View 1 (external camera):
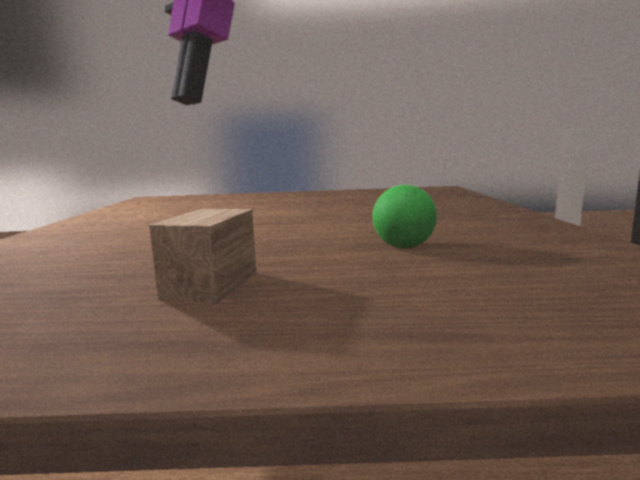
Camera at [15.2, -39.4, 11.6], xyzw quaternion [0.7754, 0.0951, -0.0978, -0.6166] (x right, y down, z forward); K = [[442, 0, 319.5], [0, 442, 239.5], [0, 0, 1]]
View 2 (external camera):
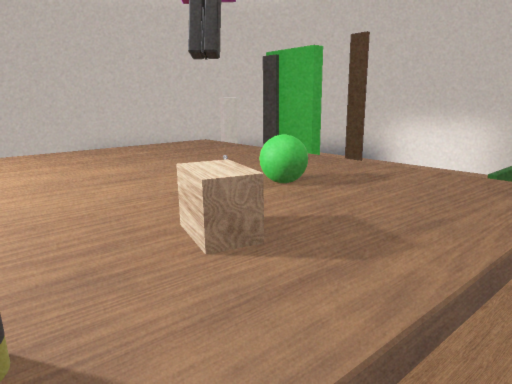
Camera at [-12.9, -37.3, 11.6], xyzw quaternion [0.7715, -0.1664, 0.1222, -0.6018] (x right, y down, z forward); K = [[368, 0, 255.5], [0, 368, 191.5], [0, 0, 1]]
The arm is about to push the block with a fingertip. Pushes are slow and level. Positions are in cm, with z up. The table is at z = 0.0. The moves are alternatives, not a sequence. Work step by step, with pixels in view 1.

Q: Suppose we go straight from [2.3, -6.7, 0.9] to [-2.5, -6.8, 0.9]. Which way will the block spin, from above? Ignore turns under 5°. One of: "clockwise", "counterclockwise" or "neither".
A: Center of mass: [208, 251]
Path: [280, 274] to [226, 272]
Looking along the push, its line passes 0.9 cm right of the center of mass.
Pushing on the right turns it counterclockwise.
Answer: counterclockwise

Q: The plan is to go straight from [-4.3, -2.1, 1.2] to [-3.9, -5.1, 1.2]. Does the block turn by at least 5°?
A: Center of mass: [208, 251]
Path: [232, 254] to [221, 263]
The line of the push goes through the center of mass.
That leaves almost no lever to turn it.
Answer: No.
